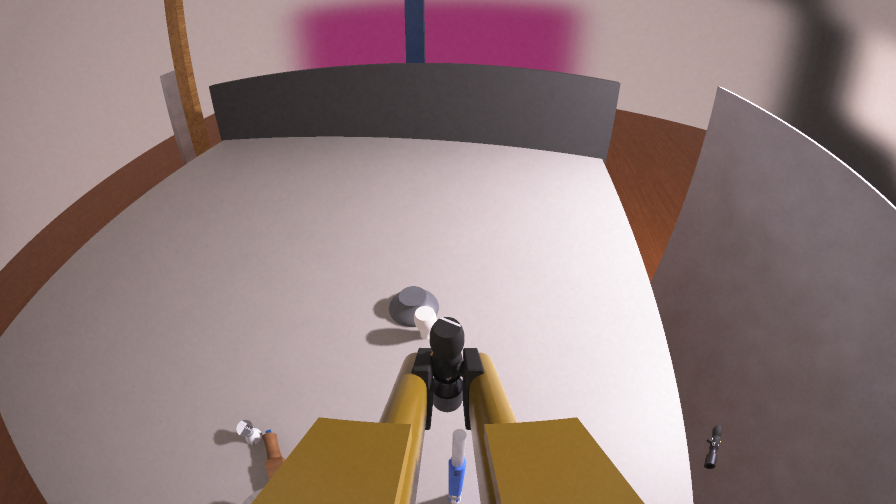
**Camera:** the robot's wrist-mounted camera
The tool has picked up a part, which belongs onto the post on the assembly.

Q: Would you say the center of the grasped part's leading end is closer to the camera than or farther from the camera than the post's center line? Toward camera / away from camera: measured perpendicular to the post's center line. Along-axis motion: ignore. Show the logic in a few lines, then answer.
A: Bottom at [447, 399], post at [459, 435]
Gap along the axis ≈ 25.4 mm
Pushed straight on, it lands at [447, 422]
Its miss has a component of 11.8 px farther from the camera
Scale that way ≈ 1.86 px/mm
Offset = 11.8 / 1.86 = 6.3 mm
=> Farther
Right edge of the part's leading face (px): [462, 399]
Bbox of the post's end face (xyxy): [452, 428, 466, 441]
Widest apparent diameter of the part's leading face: 30 px
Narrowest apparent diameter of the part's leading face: 26 px
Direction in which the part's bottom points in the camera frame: [0.00, 0.79, 0.62]
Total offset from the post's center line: 8.7 mm
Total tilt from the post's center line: 0°
